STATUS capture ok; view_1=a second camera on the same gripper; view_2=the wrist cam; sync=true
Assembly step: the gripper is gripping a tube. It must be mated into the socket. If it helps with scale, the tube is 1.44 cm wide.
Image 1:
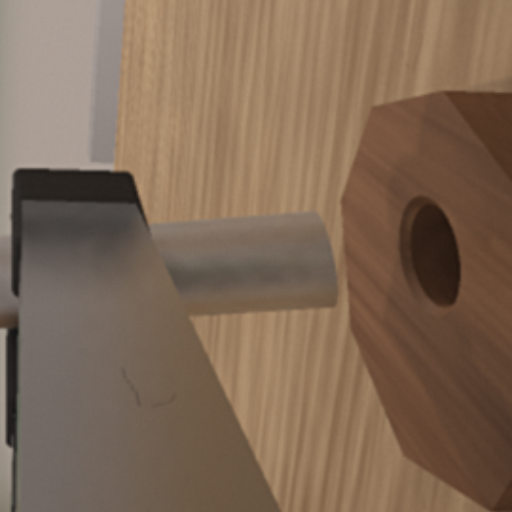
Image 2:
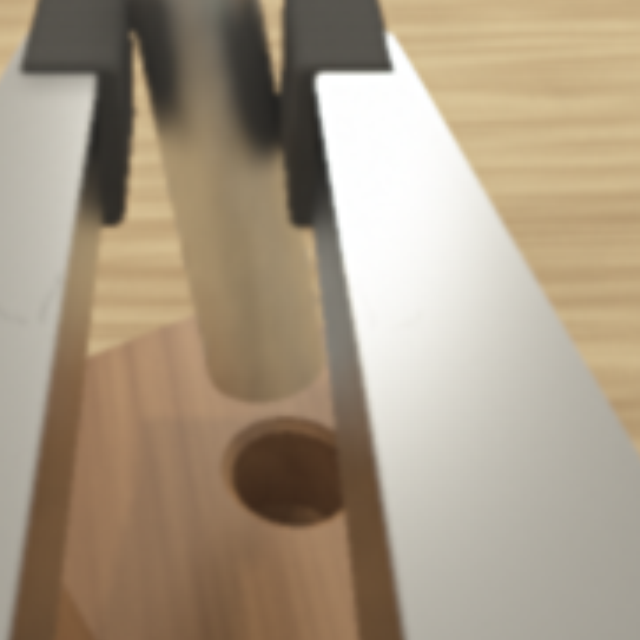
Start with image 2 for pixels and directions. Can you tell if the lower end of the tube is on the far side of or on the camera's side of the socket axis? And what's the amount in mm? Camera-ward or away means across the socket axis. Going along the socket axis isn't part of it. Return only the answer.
far side, 2.7 mm
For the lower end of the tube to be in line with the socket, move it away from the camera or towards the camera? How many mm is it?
towards, 2.7 mm
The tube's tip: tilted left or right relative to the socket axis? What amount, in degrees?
right, 11°
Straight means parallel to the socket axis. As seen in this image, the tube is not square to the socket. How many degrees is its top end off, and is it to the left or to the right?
11 degrees, to the left
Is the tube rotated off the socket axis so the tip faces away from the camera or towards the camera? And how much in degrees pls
towards, 4°
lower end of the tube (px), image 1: [323, 258]
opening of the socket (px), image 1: [427, 254]
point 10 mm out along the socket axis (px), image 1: [361, 252]
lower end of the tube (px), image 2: [266, 361]
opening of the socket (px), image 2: [291, 469]
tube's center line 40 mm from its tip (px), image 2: [207, 63]
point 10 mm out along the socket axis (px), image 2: [294, 407]
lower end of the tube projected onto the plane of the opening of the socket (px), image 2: [263, 450]
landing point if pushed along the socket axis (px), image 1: [414, 261]
